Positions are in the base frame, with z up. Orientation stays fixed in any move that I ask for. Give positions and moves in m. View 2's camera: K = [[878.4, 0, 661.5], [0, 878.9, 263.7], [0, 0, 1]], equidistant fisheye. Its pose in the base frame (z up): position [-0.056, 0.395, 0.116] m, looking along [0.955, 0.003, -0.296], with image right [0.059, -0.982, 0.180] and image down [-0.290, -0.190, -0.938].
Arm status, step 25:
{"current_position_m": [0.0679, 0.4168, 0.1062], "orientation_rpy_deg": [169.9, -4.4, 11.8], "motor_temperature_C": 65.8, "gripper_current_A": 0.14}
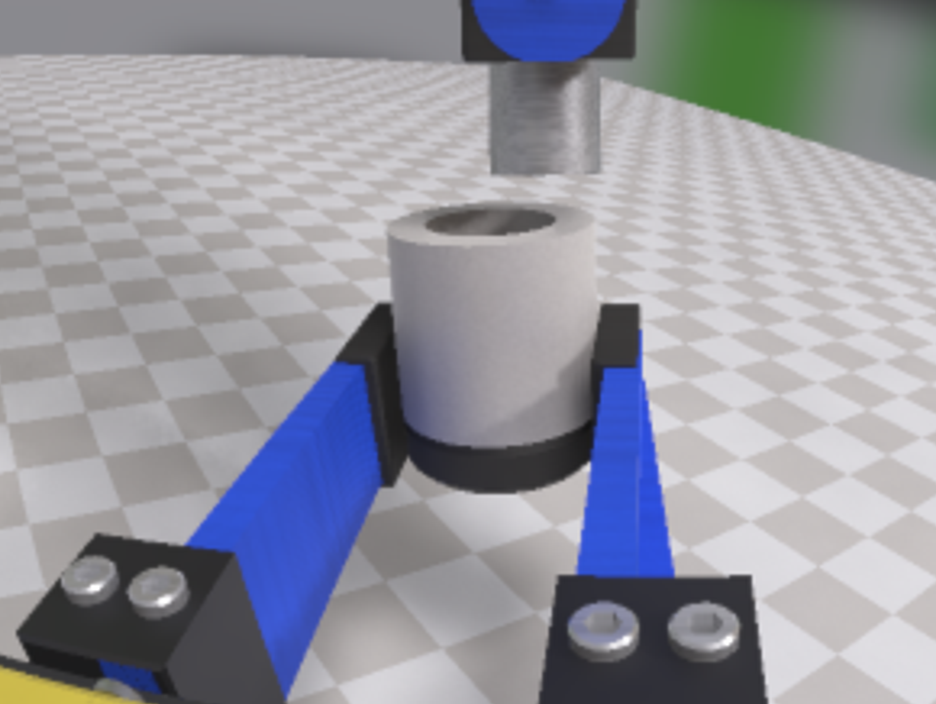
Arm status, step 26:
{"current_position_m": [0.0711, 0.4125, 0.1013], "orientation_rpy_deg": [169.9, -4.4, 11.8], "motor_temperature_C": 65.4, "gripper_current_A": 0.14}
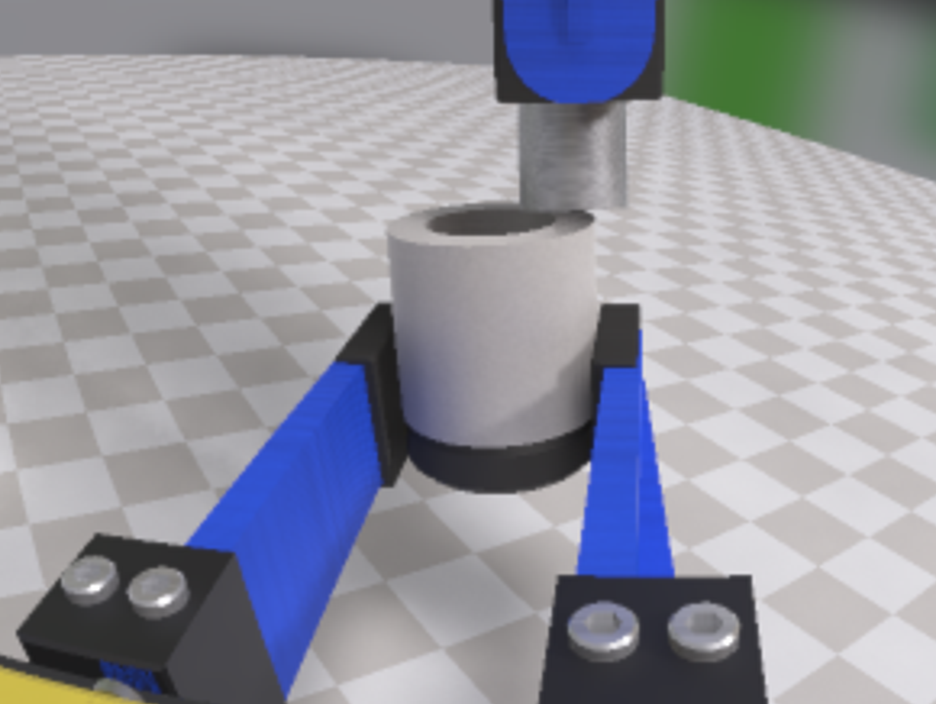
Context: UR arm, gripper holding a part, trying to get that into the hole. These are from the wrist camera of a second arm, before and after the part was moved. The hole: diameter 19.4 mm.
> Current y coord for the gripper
0.4125 m
